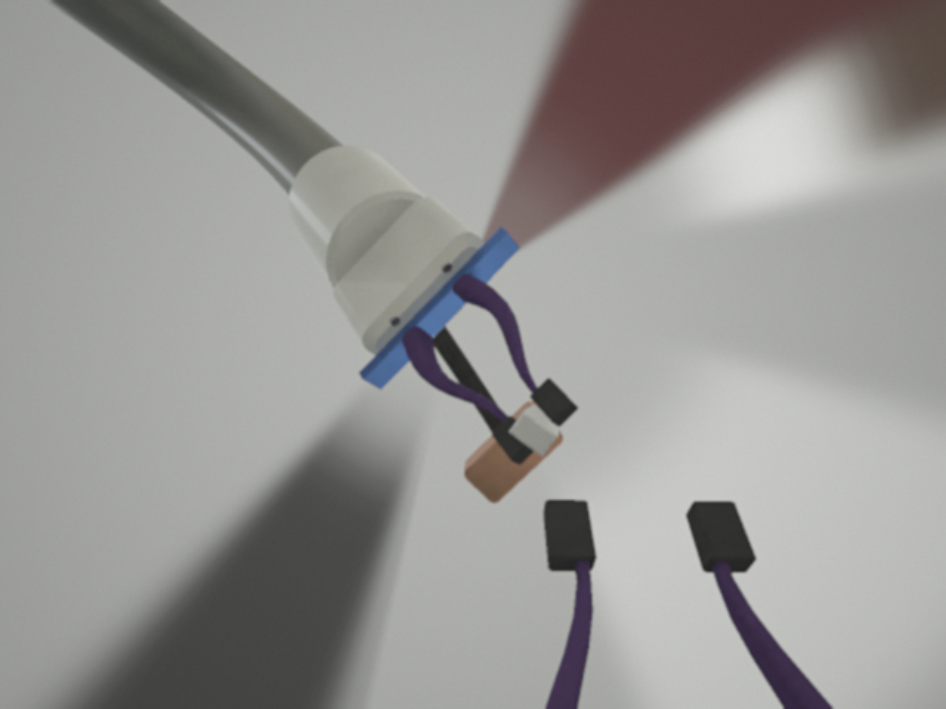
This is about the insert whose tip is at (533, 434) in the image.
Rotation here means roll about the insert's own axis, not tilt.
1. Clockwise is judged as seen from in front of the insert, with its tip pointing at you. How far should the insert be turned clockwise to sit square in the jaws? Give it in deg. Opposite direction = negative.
+9.6

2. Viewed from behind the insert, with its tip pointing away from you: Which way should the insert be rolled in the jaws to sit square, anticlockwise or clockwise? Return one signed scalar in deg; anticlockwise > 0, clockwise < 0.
+9.6

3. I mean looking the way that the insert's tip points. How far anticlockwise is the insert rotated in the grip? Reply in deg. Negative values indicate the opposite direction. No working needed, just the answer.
-9.6
